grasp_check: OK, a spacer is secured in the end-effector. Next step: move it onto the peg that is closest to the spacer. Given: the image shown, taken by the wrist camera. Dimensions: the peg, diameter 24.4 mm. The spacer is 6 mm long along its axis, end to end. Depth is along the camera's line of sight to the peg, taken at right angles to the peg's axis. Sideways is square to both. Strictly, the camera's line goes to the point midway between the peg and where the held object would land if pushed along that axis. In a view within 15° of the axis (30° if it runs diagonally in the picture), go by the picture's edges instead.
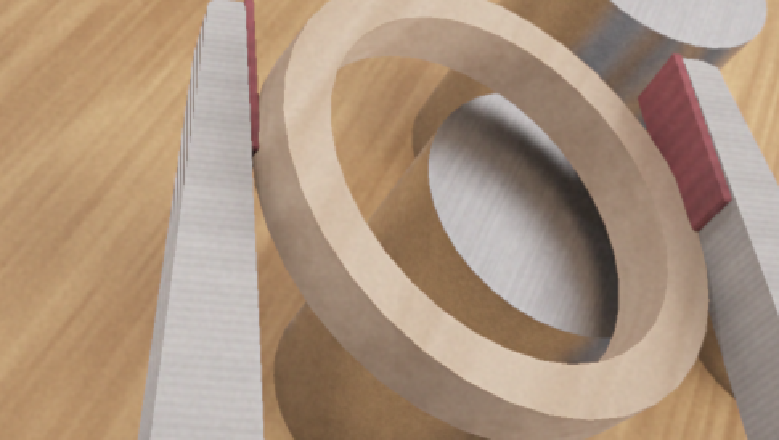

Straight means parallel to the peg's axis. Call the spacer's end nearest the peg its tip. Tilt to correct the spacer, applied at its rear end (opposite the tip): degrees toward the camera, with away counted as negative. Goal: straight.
5.9°
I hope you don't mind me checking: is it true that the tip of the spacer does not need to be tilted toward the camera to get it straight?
Yes
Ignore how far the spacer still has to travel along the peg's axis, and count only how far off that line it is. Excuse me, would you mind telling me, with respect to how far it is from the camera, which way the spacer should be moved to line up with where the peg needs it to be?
Farther from the camera
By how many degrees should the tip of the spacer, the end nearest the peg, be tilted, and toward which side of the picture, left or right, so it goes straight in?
5.9° to the right
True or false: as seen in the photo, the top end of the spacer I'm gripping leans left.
False
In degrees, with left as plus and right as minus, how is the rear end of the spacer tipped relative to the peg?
-5.9°
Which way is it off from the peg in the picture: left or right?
Left
